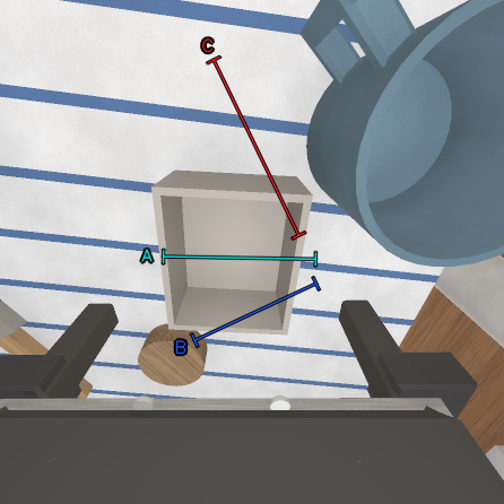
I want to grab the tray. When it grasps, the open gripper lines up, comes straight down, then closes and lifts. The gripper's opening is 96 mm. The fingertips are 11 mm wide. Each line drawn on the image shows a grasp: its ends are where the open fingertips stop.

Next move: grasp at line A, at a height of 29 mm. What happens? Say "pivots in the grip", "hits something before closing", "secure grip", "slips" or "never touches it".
secure grip
